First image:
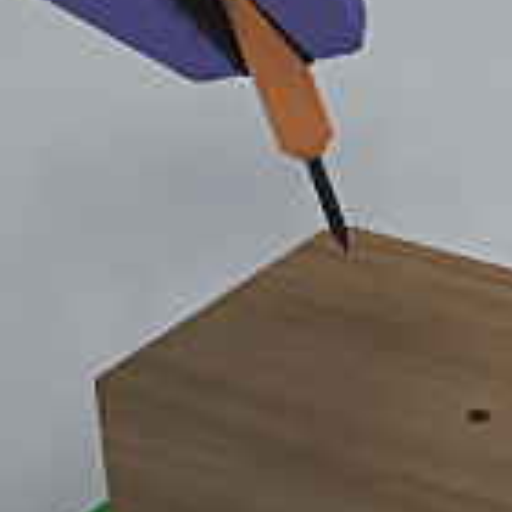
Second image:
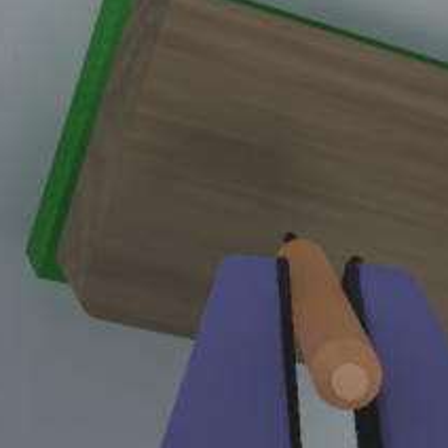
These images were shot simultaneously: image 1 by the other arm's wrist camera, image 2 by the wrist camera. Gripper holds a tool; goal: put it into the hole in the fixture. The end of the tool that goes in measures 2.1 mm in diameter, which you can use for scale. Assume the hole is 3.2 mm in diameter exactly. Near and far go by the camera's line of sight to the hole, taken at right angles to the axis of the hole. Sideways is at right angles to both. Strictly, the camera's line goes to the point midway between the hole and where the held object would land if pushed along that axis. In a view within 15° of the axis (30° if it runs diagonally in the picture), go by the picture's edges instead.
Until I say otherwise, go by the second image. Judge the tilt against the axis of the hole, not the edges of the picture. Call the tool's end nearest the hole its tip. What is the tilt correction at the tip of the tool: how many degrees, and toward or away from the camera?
16° toward the camera
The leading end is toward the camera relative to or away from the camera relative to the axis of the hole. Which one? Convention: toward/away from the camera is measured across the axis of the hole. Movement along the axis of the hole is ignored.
toward
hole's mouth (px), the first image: (479, 415)
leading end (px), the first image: (347, 252)
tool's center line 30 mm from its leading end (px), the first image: (266, 32)
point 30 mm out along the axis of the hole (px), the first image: (476, 201)
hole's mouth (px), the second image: (356, 265)
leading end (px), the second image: (288, 233)
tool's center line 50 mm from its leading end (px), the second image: (345, 371)
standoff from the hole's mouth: 15.0 mm
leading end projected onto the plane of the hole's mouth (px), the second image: (250, 205)
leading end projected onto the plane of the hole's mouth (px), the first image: (352, 353)
